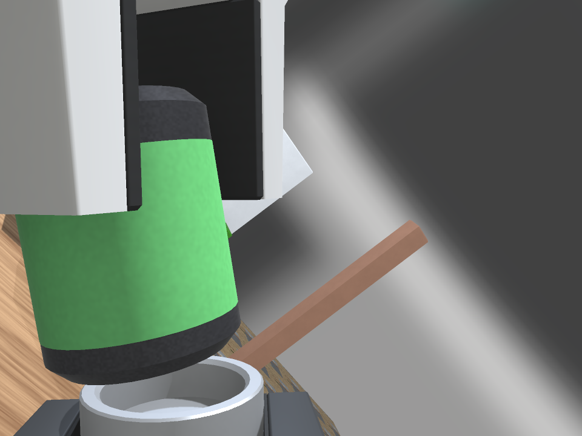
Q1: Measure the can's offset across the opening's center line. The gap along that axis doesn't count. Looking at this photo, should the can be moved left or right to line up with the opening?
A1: It should be moved right.

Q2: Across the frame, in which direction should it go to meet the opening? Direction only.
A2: right

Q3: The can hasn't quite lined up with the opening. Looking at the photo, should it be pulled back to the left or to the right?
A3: It should be pulled back to the right.

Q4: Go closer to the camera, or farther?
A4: Farther.

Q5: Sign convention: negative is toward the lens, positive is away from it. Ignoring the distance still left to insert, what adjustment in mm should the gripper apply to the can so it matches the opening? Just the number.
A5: 30.8

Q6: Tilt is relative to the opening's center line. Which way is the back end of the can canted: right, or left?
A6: It's canted left.

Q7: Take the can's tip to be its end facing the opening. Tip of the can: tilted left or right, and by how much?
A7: Right by 8°
